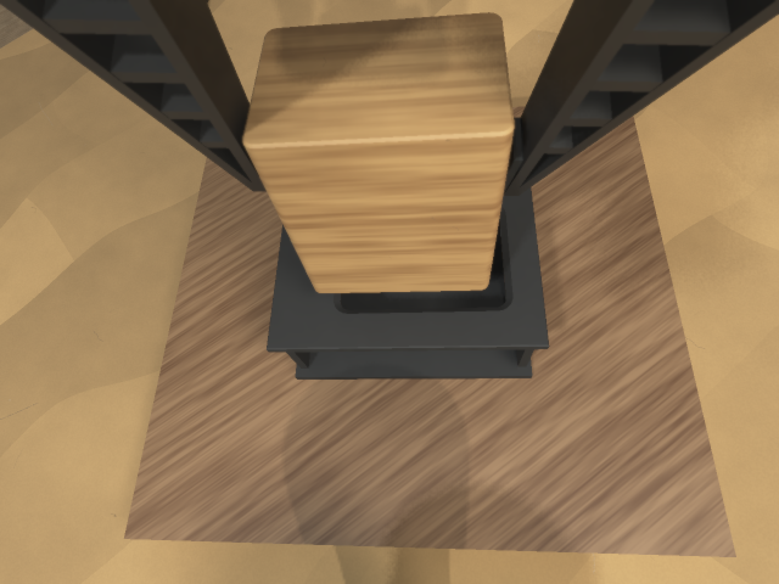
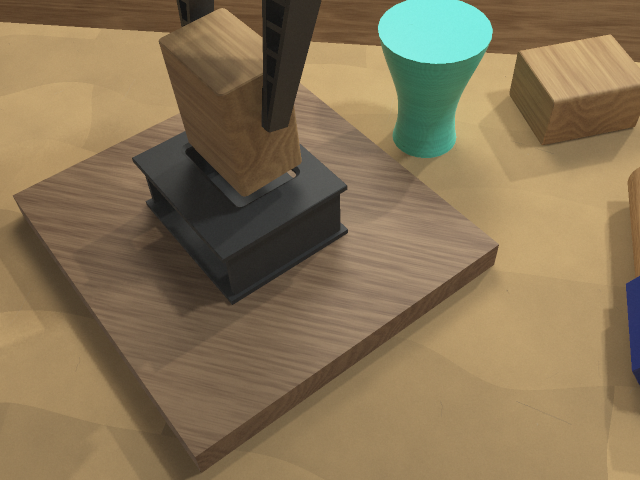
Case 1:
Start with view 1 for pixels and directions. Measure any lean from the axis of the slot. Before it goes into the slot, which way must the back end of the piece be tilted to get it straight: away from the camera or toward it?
The back end must be tilted 3° toward the camera.
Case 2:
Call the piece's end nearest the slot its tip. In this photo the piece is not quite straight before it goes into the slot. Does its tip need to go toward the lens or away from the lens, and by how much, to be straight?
Away from the lens, 3°
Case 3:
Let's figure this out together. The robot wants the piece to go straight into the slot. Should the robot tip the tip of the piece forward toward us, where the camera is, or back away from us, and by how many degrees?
Back away from us, 3 degrees.
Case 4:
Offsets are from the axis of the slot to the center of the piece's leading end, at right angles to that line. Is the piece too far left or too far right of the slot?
left
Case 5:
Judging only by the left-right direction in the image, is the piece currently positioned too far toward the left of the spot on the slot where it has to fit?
Yes
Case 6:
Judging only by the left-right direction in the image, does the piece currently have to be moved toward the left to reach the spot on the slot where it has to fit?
No
